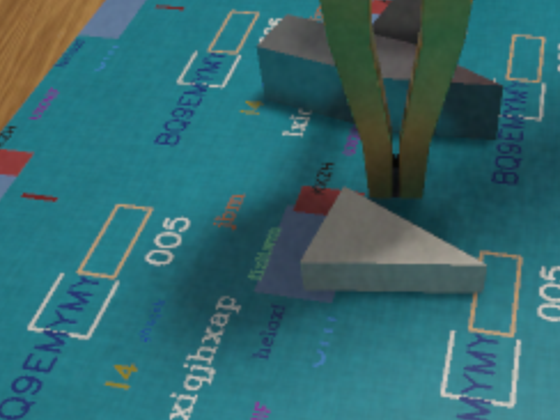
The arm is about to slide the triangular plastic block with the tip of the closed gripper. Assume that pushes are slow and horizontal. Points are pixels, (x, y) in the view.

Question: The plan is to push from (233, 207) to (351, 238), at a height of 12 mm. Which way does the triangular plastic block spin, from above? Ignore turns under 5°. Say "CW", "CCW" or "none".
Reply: none
